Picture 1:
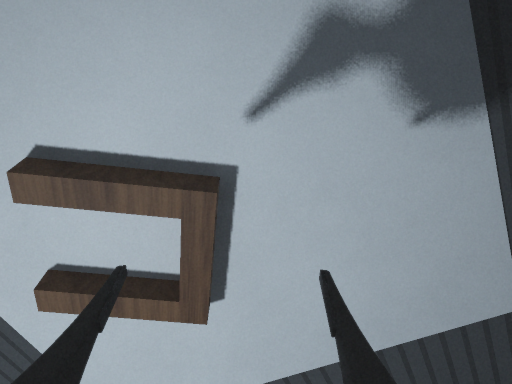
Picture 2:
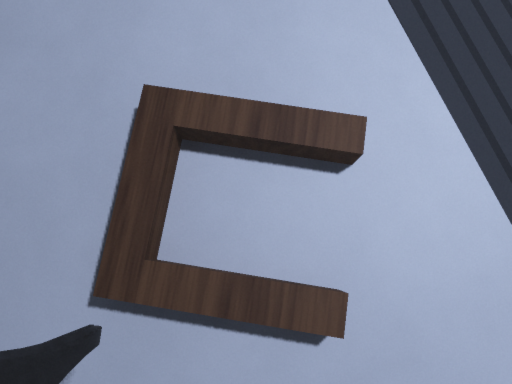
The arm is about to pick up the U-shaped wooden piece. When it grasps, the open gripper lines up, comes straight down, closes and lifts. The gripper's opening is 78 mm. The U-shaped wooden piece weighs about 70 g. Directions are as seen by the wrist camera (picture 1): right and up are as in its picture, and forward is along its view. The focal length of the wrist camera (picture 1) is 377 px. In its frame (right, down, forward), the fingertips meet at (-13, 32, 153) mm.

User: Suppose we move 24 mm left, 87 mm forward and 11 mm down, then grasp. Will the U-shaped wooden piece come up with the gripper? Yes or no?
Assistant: Yes

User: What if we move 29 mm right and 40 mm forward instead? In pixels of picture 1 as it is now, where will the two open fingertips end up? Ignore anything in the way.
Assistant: (209, 253) and (362, 257)

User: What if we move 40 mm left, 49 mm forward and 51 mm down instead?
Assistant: (84, 346) and (230, 349)
